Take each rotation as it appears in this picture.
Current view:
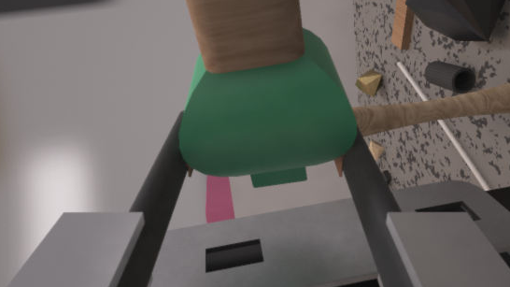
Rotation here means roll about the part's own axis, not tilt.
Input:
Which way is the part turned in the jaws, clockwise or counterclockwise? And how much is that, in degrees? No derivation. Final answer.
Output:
counterclockwise, 2°
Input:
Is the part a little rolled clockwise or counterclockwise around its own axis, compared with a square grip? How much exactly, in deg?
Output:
counterclockwise, 2°
